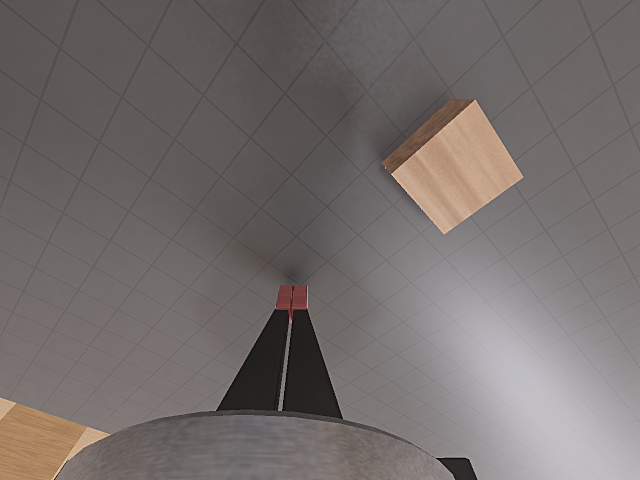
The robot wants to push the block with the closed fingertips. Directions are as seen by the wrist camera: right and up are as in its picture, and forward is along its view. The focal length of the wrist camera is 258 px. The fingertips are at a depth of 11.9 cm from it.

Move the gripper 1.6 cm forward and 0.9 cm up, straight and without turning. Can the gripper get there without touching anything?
No
